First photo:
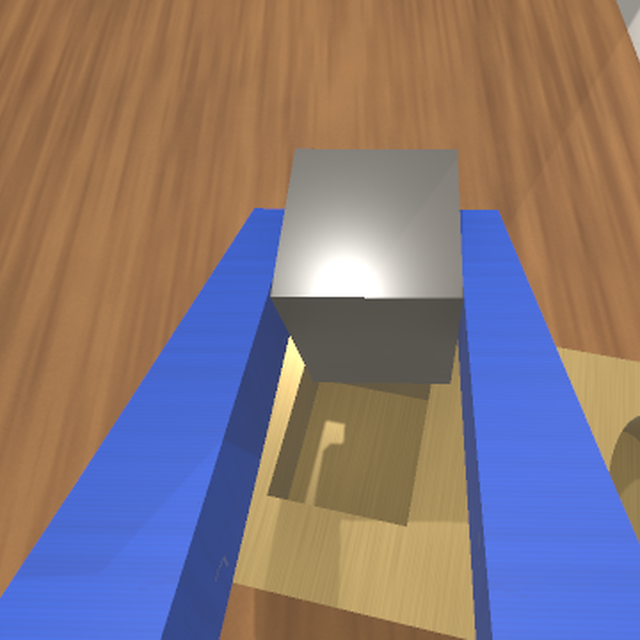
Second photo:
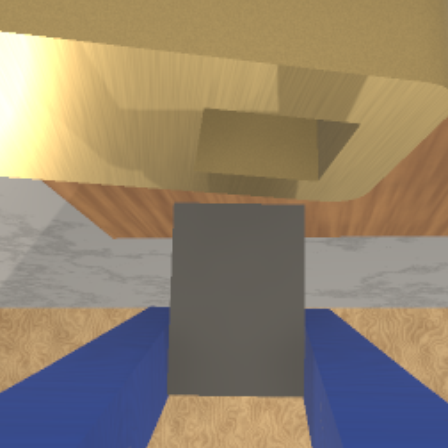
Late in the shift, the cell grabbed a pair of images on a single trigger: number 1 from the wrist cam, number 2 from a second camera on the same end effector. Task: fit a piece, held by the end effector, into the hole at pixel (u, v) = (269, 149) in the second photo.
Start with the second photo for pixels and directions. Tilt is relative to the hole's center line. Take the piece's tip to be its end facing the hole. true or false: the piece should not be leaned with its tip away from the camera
false
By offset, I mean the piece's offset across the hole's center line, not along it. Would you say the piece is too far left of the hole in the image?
Yes
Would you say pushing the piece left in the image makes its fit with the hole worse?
Yes
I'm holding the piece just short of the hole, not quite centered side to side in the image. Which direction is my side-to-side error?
Leftward.
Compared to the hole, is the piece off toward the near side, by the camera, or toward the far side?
Toward the far side, 19.3 mm.
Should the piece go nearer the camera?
Yes
